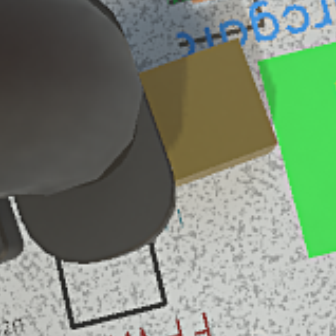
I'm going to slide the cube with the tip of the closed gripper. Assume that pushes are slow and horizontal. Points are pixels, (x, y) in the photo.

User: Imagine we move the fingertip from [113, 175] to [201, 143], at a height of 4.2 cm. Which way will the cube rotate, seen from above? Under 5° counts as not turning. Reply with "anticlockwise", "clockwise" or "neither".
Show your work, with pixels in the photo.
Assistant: In the photo, it goes mostly right.
The center of mass is at [204, 115]. Projected to the push's height, it's at [204, 110].
The push's line passes below the center of mass.
Pushing right, below the center of mass, turns it counterclockwise.
Answer: anticlockwise
